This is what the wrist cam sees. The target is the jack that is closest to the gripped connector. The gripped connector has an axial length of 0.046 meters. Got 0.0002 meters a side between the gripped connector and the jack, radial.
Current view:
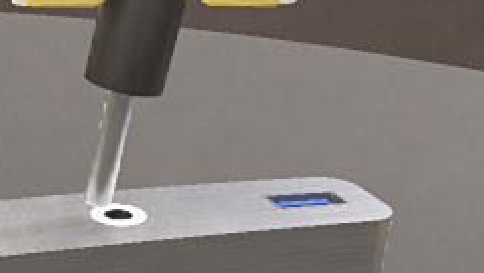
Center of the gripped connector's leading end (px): (96, 203)
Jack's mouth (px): (118, 215)
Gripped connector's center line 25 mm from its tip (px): (135, 33)
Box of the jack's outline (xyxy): [103, 209, 133, 220]
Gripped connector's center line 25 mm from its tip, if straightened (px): (105, 29)
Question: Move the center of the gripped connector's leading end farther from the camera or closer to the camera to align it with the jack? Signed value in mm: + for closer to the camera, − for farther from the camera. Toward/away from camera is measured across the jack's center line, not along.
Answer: -2
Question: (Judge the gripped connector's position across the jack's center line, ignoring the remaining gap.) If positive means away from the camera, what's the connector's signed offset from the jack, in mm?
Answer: -2 mm
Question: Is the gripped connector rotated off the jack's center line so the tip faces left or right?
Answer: Left
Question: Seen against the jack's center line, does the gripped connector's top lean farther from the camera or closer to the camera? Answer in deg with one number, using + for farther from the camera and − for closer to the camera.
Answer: -1
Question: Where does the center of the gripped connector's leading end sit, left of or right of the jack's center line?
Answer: Left
